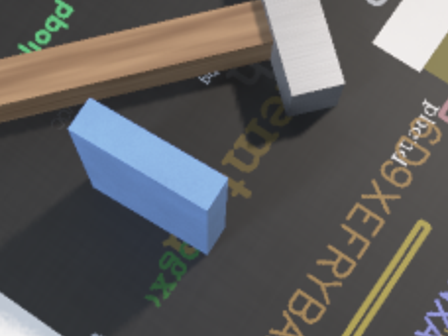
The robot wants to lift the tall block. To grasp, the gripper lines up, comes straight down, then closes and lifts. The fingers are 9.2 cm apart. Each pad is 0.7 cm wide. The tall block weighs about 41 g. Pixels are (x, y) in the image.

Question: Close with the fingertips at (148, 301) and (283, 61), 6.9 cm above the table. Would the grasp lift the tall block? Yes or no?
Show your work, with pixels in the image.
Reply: Way in: clear.
Between the pads: nothing. They close 0.6 cm short of it.
Answer: No
